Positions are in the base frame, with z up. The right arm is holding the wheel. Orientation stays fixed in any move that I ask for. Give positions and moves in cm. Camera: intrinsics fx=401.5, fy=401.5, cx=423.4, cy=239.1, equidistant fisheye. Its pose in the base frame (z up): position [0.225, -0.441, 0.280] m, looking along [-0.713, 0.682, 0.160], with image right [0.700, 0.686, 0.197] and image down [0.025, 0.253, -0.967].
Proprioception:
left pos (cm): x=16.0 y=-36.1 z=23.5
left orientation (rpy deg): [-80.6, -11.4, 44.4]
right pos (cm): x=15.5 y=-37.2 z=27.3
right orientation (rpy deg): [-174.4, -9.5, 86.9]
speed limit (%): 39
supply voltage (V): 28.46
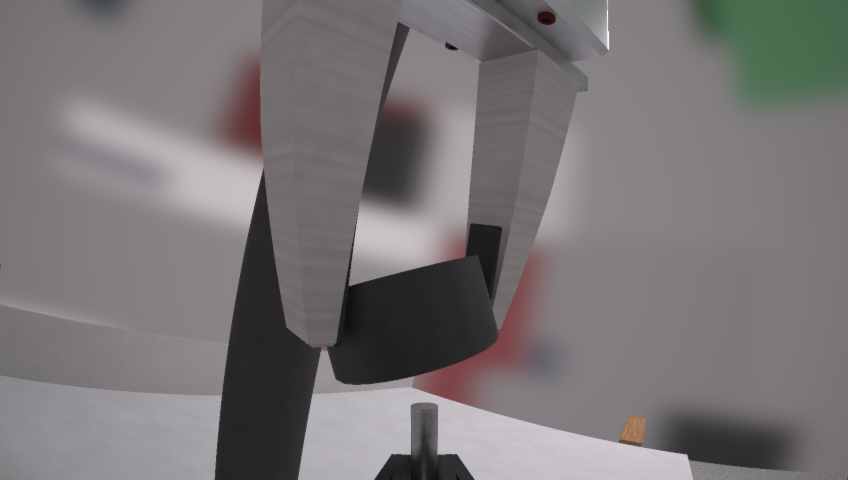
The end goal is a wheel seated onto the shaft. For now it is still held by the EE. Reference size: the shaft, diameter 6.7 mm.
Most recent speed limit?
39%
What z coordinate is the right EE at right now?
27.3 cm
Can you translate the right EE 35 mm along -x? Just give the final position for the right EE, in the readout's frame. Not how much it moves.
x=12.0 y=-37.2 z=27.3
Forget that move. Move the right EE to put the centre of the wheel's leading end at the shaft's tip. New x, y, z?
x=15.9 y=-37.0 z=26.2
